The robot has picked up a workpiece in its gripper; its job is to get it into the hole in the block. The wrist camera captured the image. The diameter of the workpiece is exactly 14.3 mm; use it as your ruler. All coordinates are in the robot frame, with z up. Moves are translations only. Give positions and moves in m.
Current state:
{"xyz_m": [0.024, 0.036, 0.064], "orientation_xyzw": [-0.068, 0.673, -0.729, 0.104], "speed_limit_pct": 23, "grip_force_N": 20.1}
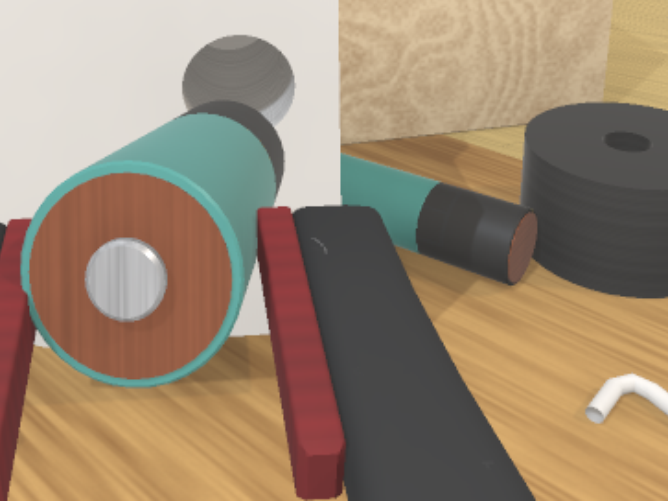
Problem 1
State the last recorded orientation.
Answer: [-0.068, 0.673, -0.729, 0.104]
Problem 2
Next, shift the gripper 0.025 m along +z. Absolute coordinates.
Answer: [0.024, 0.036, 0.089]
